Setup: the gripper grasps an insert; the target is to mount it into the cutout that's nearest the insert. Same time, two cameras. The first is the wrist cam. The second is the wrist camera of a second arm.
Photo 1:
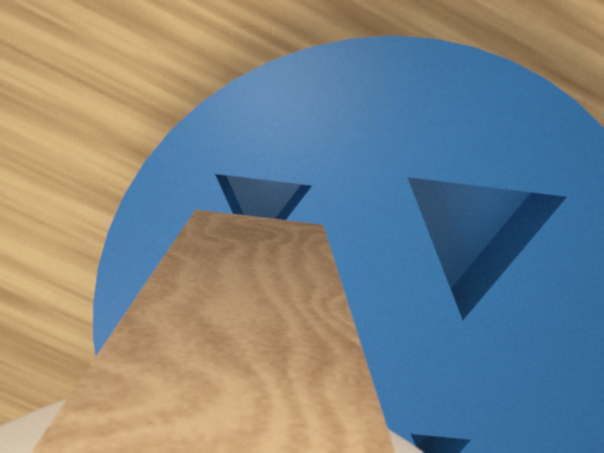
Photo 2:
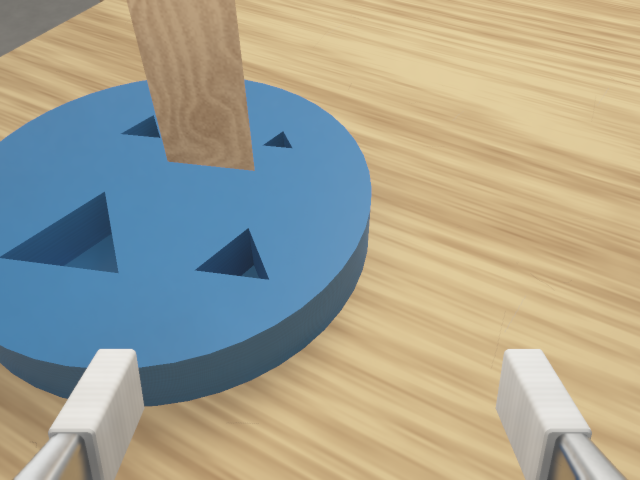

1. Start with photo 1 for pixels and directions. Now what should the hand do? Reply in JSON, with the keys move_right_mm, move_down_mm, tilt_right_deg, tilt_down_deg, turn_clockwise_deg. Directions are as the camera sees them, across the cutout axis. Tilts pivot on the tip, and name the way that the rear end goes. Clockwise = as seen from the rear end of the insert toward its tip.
{"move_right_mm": -0.1, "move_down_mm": -0.1, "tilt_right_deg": 0, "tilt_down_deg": 0, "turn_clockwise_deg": 0}
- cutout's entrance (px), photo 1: (260, 207)
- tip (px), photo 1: (255, 252)
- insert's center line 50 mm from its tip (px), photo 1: (246, 318)
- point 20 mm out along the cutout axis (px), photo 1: (259, 218)
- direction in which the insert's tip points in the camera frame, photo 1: [-0.03, -0.20, 0.98]
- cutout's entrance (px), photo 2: (237, 258)
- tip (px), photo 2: (218, 150)
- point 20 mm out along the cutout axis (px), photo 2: (232, 228)
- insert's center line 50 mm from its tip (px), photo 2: (197, 28)
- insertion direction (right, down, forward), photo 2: [0.01, 0.69, 0.73]
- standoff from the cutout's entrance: 63.8 mm
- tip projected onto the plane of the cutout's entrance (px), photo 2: (237, 258)
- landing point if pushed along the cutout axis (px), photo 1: (260, 207)
